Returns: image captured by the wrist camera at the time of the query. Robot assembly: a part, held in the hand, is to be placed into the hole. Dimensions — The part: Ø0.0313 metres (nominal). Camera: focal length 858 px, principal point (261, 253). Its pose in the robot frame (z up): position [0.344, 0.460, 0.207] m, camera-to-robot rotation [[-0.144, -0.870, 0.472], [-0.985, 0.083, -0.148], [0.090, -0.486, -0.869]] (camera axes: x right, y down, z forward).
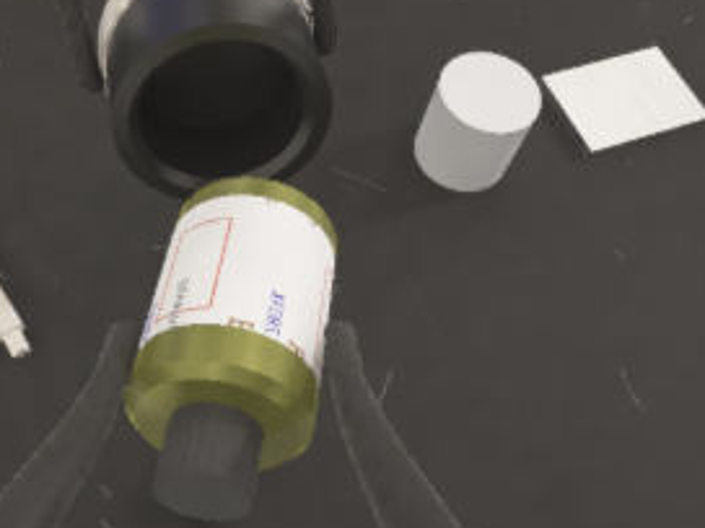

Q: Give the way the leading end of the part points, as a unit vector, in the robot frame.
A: [0.92, -0.30, -0.23]
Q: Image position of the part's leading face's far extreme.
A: (266, 277)
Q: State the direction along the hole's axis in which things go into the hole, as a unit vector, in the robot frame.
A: [0.97, 0.00, -0.25]
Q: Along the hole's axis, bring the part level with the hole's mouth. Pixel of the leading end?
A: (239, 147)
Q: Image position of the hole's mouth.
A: (223, 121)
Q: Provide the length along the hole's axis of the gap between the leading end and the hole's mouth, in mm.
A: 26 mm
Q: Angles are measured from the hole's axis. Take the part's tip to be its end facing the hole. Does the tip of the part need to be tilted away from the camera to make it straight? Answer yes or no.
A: no
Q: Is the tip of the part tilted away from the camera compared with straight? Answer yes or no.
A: yes
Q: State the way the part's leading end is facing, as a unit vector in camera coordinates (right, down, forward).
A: [0.14, -0.72, 0.68]
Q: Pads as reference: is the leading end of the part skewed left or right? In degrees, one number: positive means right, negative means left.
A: 8
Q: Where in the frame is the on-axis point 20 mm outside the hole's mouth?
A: (236, 184)
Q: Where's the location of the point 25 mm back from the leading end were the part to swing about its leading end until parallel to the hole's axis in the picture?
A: (280, 329)
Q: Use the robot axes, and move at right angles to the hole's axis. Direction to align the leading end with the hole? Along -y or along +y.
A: +y
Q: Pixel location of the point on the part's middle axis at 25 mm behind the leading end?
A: (237, 329)
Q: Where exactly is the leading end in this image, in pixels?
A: (257, 230)
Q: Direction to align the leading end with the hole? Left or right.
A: Left
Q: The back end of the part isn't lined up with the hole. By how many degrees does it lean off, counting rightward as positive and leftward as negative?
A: -17°
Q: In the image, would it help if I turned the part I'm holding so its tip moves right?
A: No
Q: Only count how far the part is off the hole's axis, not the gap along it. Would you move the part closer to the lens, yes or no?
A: Yes
